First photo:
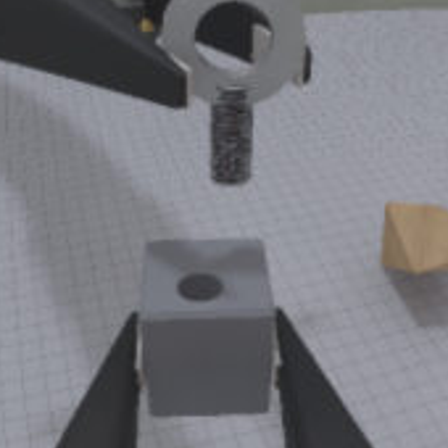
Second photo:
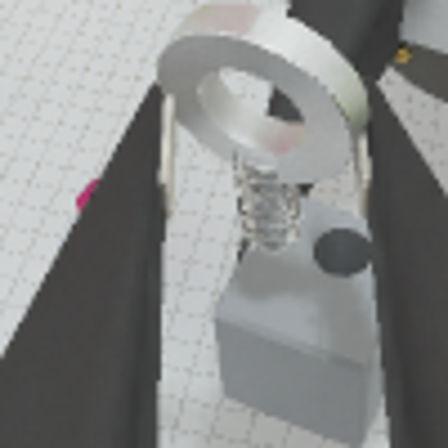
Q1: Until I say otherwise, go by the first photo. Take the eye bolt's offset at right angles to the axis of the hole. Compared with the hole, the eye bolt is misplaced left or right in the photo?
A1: Right
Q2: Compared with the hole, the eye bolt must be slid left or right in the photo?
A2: Left
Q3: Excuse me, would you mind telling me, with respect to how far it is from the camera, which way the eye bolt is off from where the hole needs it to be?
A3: Too far from the camera
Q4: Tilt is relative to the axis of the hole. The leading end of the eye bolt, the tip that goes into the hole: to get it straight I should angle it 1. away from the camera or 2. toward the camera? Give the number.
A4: 1
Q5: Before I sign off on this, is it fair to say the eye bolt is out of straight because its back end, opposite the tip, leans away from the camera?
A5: Yes
